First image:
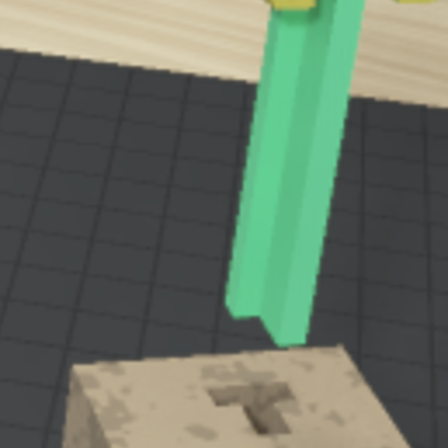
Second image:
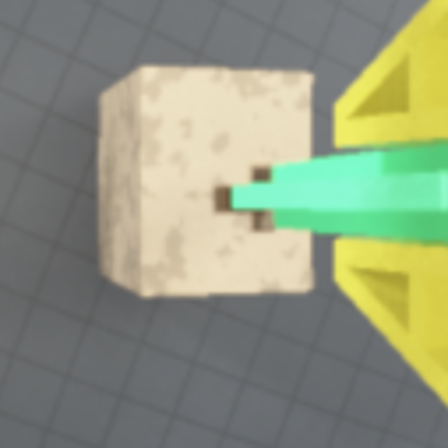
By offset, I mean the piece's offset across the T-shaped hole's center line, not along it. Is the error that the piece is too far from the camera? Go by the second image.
No
